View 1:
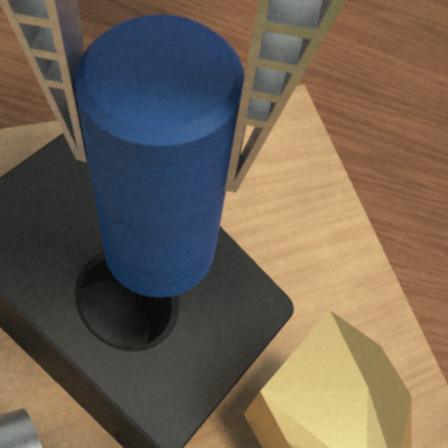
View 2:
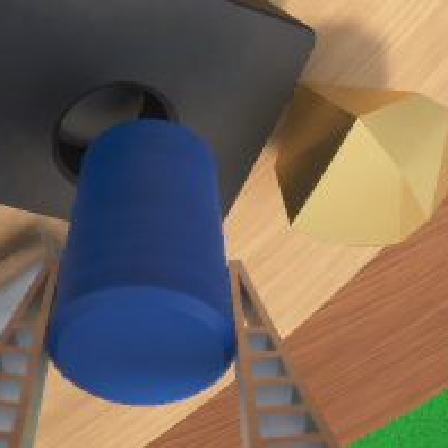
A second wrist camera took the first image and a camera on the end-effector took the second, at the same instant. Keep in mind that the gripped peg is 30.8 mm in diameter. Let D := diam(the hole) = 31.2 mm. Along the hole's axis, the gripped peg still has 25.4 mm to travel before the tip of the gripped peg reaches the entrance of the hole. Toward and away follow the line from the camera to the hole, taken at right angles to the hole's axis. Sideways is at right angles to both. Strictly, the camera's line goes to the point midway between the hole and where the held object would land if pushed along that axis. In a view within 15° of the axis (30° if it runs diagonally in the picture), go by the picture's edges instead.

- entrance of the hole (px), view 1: (128, 298)
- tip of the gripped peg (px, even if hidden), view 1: (159, 251)
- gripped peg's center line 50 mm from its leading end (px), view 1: (159, 119)
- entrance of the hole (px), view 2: (117, 140)
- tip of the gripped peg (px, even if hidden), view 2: (148, 170)
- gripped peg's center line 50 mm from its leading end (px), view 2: (142, 312)
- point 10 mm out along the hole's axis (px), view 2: (128, 158)
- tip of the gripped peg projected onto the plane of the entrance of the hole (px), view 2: (116, 122)
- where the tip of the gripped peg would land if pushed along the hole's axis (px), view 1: (133, 284)

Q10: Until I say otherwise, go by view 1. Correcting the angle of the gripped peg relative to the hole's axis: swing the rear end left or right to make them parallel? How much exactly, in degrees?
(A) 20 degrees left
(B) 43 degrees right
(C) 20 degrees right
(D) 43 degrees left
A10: C

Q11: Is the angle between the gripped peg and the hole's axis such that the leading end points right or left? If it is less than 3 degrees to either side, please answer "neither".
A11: right

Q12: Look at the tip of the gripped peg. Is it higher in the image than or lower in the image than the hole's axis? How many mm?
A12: higher, 5.2 mm

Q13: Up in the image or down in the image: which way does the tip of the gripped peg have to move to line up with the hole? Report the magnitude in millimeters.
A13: down, 5.2 mm

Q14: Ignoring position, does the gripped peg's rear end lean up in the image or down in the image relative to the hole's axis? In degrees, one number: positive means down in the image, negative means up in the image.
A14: -5

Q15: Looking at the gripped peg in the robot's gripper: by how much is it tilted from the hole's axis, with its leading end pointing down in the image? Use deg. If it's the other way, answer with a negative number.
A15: +5

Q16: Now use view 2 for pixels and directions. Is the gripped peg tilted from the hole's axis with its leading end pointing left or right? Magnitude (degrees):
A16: right, 18 degrees
